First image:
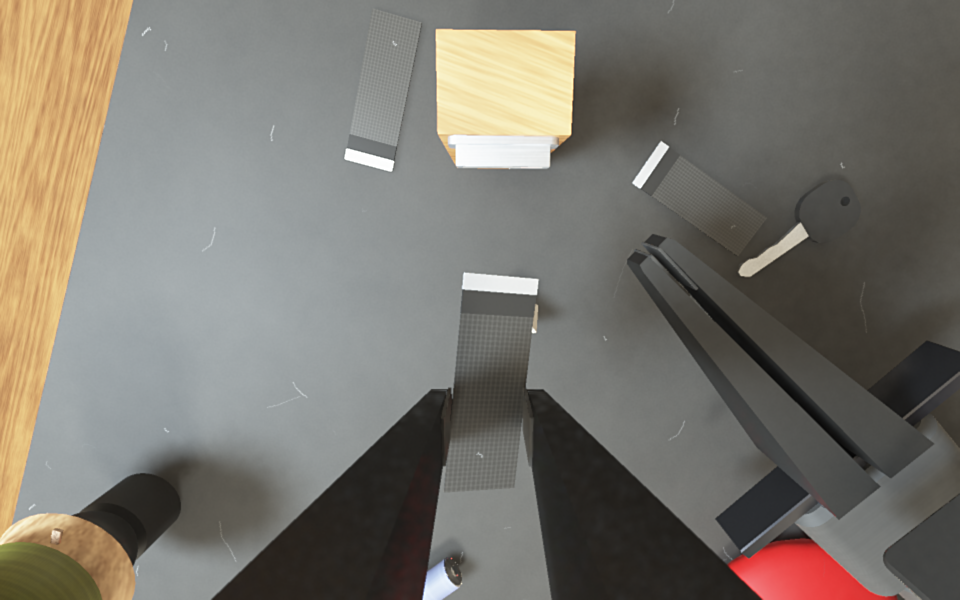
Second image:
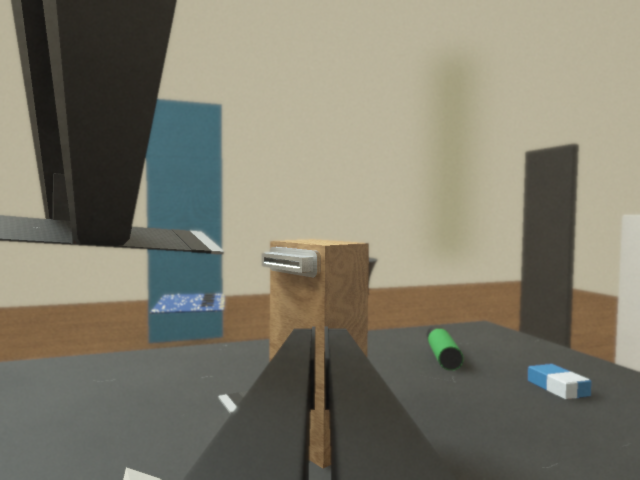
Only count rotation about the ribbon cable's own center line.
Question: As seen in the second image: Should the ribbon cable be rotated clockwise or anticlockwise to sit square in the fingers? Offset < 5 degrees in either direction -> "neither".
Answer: anticlockwise
